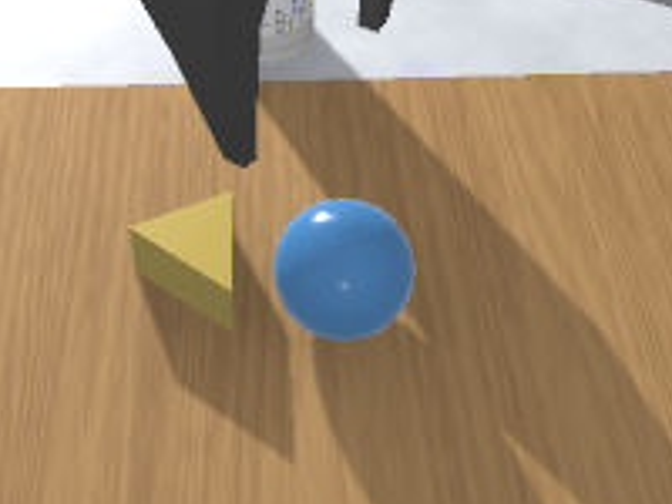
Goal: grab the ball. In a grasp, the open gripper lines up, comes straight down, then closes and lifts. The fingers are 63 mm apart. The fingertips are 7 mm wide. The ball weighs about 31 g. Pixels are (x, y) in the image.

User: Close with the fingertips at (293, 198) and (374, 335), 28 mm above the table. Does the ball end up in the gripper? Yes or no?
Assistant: Yes
